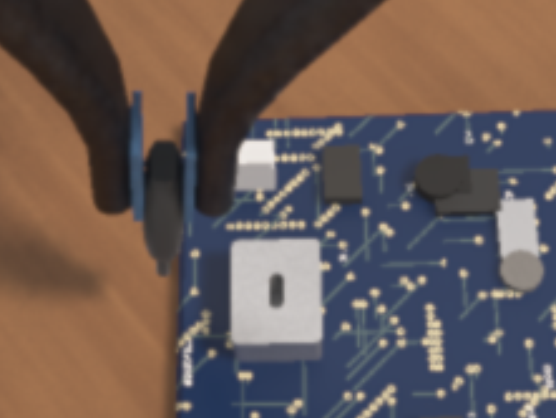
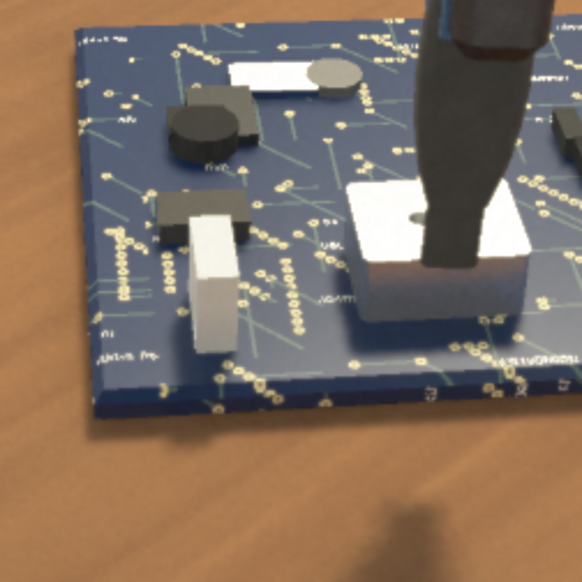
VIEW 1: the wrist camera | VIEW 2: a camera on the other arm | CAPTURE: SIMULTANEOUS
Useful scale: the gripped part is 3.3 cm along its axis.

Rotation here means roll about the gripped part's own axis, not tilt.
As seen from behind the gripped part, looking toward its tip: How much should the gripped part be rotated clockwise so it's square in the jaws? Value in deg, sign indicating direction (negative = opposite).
0

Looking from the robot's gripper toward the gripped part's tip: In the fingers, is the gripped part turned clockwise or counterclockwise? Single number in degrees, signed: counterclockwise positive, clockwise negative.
0

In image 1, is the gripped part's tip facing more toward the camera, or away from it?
away
